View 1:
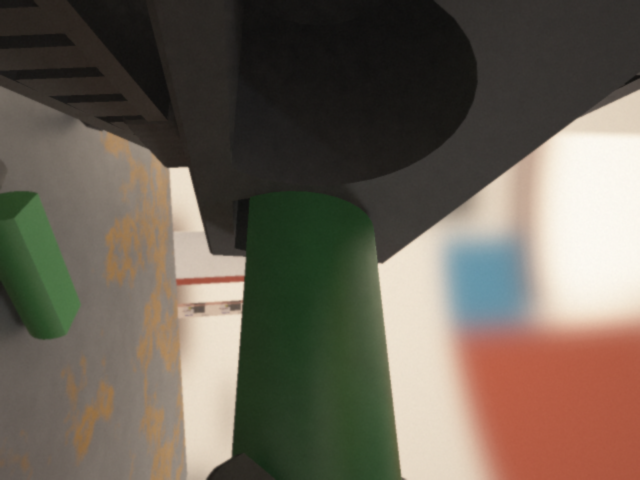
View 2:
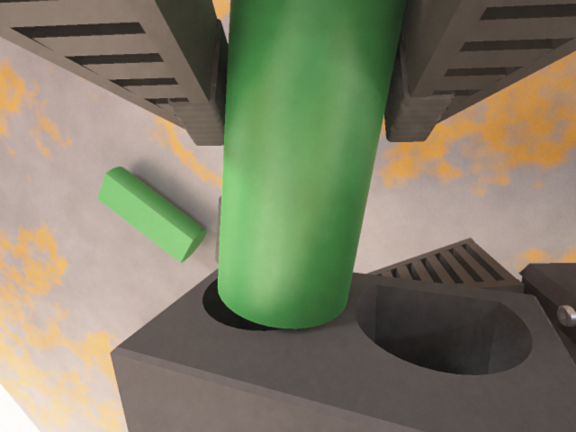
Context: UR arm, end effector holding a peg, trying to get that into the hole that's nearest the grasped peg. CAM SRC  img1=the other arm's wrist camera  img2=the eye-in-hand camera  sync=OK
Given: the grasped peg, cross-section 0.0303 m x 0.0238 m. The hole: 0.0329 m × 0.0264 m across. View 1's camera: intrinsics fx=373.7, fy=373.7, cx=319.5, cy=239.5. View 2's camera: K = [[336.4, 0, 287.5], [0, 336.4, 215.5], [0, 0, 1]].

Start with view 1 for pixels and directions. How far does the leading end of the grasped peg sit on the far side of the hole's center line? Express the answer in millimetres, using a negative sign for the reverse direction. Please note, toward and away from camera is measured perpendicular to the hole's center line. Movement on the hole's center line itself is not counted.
-4
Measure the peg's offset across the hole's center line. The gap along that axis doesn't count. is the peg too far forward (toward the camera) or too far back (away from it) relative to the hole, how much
too far forward, 4 mm
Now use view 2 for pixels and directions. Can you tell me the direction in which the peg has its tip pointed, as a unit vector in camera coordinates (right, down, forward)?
[-0.11, 0.94, 0.34]
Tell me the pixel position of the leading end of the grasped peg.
[283, 286]
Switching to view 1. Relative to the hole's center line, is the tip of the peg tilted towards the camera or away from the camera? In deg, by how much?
9° away
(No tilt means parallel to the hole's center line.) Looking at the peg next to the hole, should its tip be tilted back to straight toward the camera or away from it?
Its tip should be tilted back toward the camera.
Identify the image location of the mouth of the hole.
[283, 231]
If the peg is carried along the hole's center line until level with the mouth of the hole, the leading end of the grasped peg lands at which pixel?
[295, 224]
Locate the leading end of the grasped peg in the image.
[294, 237]
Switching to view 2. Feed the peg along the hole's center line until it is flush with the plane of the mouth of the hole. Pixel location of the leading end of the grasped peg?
[283, 296]
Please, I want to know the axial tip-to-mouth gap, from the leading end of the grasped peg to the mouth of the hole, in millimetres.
3
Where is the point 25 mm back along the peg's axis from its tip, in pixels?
[295, 183]
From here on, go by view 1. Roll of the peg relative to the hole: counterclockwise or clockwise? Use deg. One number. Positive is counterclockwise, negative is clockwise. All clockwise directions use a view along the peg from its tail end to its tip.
1
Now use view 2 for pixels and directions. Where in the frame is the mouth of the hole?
[270, 289]
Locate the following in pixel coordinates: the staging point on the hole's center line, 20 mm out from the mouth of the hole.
[265, 212]
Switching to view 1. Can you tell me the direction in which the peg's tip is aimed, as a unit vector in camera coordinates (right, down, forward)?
[-0.03, -0.88, 0.47]
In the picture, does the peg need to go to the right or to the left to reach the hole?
It needs to go to the left.
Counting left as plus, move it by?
2 mm
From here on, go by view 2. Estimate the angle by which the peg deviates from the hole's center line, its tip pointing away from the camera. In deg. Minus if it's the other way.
3
